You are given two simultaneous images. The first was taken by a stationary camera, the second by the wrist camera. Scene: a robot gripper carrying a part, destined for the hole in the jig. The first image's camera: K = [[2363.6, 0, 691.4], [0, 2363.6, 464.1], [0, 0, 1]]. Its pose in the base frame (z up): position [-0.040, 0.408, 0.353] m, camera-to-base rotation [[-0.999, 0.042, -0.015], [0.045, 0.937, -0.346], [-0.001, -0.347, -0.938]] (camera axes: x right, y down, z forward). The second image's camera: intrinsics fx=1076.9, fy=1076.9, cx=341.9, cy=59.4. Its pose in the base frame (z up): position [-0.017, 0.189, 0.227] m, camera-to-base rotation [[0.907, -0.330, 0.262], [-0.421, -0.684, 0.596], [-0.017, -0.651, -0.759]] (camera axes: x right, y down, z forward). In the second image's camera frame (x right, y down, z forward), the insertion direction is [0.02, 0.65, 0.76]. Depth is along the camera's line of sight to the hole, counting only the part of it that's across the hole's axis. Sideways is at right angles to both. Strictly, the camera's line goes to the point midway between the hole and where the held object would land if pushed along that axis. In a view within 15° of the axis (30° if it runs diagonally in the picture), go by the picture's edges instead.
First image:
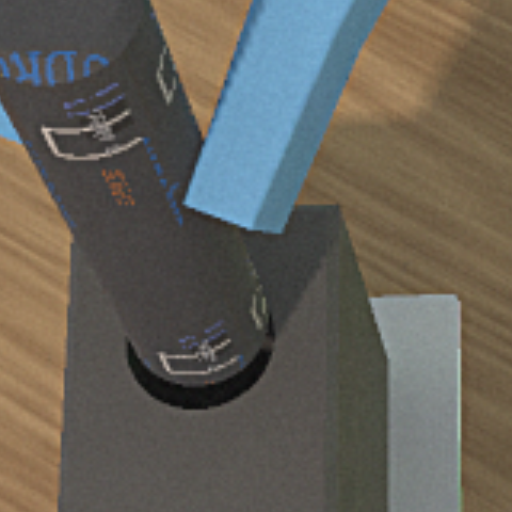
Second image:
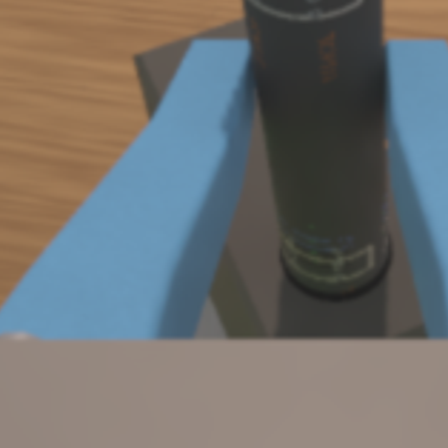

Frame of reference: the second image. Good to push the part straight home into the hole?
Not yet. Move the part 1.2 mm farther from the camera. Then slide it straight in.

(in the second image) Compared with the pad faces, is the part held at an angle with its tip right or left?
Right
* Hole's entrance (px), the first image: [200, 340]
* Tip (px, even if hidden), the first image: [201, 326]
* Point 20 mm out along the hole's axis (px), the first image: [169, 278]
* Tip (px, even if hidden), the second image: [335, 250]
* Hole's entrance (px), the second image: [336, 250]
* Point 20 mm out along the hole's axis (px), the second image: [333, 186]
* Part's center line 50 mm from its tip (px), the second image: [318, 60]
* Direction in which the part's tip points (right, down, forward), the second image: [0.04, 0.66, 0.75]
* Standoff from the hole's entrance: 2.0 mm
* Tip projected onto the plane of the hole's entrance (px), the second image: [336, 256]
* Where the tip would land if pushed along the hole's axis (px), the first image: [204, 333]

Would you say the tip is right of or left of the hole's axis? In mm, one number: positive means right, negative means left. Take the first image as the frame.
1.0

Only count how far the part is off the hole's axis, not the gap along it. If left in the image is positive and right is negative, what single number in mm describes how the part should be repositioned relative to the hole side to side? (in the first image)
+1.0 mm
